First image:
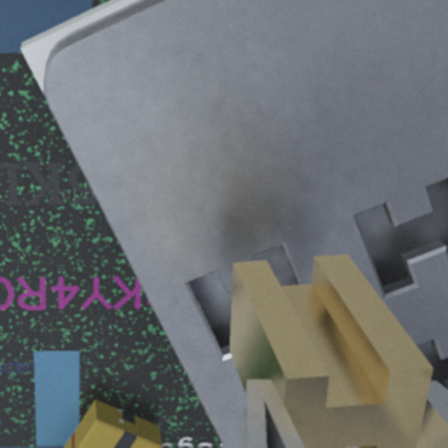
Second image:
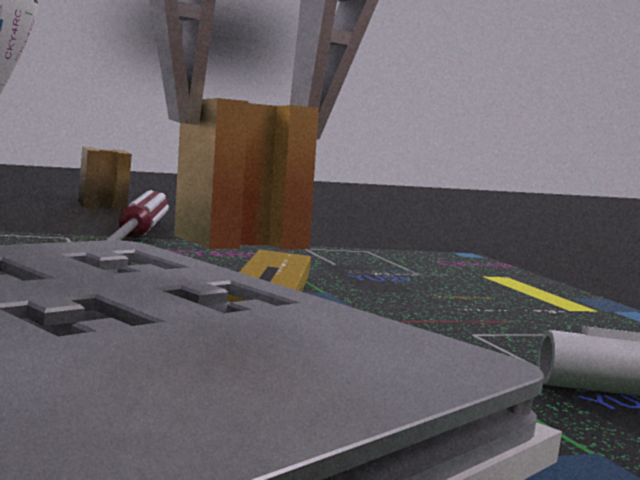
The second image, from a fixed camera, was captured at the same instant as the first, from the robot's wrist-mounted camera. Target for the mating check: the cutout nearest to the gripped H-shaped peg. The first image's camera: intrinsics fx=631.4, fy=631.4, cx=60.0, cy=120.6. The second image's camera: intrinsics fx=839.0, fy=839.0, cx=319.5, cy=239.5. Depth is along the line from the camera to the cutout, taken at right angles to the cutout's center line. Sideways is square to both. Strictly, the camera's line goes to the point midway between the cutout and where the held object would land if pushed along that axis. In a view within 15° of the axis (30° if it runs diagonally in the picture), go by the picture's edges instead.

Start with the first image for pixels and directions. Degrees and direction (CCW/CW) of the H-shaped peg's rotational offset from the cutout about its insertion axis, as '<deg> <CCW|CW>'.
21 CW
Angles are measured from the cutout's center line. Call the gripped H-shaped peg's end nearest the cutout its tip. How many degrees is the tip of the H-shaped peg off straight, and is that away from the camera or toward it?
4°, toward the camera
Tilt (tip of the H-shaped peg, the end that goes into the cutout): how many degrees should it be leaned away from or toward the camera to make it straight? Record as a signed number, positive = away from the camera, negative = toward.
4°
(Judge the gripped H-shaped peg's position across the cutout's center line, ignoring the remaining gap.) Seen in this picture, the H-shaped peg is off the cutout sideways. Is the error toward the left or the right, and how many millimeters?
Toward the right, 7.0 mm
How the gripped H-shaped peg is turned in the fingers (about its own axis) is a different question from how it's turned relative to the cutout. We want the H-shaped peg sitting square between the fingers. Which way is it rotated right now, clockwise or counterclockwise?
Right now it's rotated counterclockwise, by 4°.
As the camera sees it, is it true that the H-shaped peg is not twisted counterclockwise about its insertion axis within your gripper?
No
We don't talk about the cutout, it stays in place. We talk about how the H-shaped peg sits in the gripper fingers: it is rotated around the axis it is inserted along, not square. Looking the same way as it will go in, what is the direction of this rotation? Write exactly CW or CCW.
CCW
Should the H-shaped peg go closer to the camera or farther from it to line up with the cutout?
Farther
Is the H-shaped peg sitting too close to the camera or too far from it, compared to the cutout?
Too close
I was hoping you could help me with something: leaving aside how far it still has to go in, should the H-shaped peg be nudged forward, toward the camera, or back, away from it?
back
